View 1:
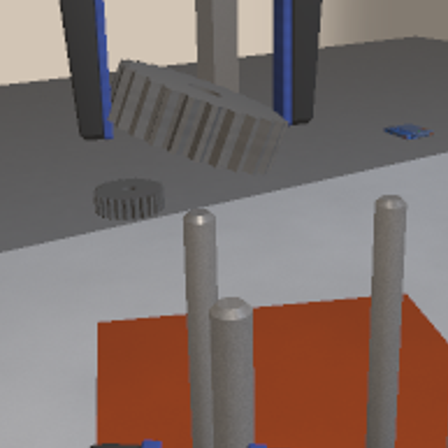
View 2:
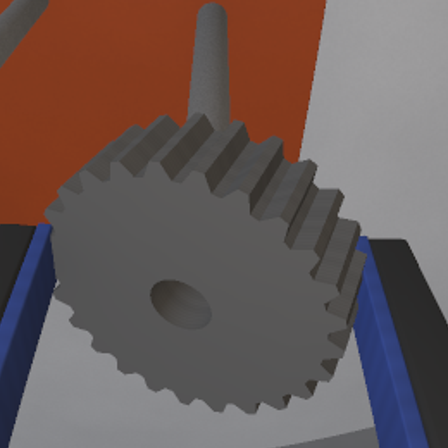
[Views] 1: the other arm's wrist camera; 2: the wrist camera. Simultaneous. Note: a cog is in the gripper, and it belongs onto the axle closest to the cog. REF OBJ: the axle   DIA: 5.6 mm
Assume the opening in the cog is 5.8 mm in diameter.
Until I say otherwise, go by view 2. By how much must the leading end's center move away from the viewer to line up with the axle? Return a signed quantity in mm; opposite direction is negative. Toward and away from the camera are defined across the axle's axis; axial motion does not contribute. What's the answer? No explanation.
-1
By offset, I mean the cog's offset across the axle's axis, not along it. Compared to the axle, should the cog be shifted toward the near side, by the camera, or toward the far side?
Toward the near side, 1 mm.
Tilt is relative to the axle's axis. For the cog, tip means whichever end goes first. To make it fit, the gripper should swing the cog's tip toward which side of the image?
Left
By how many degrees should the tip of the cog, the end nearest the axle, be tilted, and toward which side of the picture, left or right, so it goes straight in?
21° to the left
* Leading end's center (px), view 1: [187, 140]
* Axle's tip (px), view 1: [199, 212]
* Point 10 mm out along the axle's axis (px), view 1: [196, 155]
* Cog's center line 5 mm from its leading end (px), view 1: [197, 112]
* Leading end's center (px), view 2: [218, 247]
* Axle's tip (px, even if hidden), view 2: [206, 171]
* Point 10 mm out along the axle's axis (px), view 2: [205, 226]
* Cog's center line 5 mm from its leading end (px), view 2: [197, 279]
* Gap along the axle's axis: 13 mm
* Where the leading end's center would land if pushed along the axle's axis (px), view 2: [218, 177]
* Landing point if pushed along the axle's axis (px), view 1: [190, 211]
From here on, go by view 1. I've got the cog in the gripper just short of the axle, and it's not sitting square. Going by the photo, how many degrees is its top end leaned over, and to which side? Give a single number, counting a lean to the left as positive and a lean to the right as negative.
-21°
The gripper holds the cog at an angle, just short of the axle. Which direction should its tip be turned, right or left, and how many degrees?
Right, 21 degrees
